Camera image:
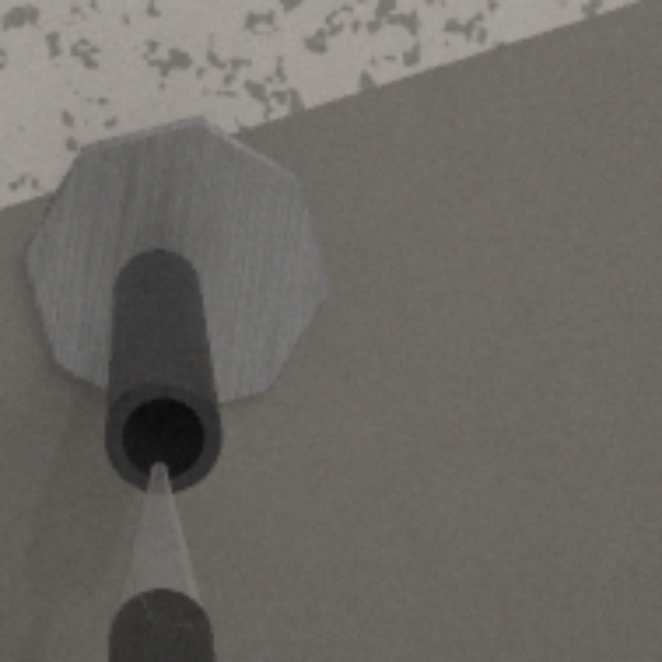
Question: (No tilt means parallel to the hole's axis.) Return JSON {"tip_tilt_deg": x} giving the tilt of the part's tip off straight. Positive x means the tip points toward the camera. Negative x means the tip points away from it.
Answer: {"tip_tilt_deg": -2}
